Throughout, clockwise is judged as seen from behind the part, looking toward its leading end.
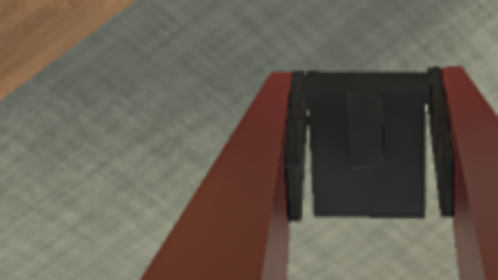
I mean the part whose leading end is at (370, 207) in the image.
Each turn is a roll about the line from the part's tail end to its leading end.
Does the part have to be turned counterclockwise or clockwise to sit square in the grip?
Counterclockwise
